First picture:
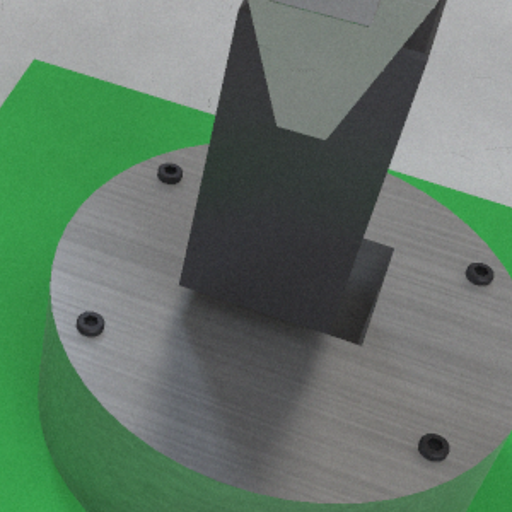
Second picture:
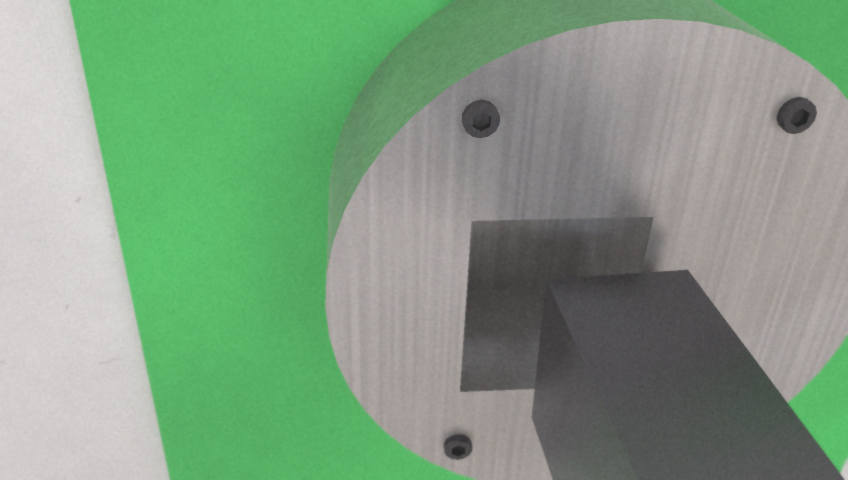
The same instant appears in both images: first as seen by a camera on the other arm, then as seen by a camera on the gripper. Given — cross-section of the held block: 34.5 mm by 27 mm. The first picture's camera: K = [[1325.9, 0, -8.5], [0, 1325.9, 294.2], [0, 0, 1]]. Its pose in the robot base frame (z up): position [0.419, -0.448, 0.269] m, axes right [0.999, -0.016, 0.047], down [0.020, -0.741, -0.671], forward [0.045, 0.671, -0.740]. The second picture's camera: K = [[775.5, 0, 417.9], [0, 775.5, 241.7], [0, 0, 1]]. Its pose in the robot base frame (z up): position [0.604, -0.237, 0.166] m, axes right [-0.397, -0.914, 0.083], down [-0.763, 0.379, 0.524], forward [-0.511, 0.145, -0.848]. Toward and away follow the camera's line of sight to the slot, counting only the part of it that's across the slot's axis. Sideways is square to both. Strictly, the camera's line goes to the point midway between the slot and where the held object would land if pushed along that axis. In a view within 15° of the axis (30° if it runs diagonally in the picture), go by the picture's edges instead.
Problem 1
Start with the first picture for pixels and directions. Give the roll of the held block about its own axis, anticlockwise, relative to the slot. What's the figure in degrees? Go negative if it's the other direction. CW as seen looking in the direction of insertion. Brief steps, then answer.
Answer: Across its leading end, its midline runs from x=199, y=249 to x=337, y=293
Matched to the slot, that would run from x=199, y=247 to x=336, y=294
So it's rolled about 1° anticlockwise
Answer: 1

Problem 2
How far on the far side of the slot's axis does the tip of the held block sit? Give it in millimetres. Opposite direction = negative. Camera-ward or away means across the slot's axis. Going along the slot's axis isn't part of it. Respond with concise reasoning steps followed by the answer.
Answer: The first picture: leading end at x=267, y=270, slot at x=292, y=266
The second picture: leading end at x=604, y=344, slot at x=550, y=309
Let g be the gap along the axis, d the offset away from the first picture's camera, and s the offset to the right in the first picture
s ≈ -5.1 mm
In the first picture it looks -2.5 mm out along the axis: 0.72 g + 0.7 d + 0.01 s = -2.5
In the second picture it looks 7.4 mm across the axis (right is positive): -0.95 d + 0.33 s = 7.4
Solving: g = 5.9 mm, d = -9.6 mm
Answer: -9.6

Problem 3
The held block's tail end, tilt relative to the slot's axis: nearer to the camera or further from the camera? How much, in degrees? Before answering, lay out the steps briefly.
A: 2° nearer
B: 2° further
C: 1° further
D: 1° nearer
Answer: If it were straight, the held block would be seen about 45° from end-on
It's seen about 43° from end-on
Its tail end leans 45 - 43 = 2° nearer to the camera, so its leading end points further from the camera
Answer: A

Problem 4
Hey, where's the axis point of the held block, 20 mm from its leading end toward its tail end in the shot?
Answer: x=284, y=210

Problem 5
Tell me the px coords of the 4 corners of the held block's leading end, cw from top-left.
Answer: x=214, y=213, x=349, y=255, x=324, y=332, x=183, y=286

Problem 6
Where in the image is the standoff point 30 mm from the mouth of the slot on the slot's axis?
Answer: x=321, y=172

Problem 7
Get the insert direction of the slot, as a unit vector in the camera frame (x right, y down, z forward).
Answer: [-0.05, 0.67, 0.74]

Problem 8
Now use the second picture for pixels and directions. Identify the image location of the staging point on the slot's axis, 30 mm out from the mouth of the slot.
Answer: x=591, y=417

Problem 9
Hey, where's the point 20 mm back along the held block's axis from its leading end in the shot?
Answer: x=641, y=416

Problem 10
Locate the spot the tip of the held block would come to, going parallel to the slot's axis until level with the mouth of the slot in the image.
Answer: x=596, y=326

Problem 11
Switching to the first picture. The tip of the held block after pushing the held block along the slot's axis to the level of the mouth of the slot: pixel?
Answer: x=262, y=287

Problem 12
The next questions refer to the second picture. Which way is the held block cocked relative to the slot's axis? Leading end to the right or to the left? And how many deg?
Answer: 2° left

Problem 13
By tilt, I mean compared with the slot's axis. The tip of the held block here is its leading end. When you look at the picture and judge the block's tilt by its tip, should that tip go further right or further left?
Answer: The tip should go further right.
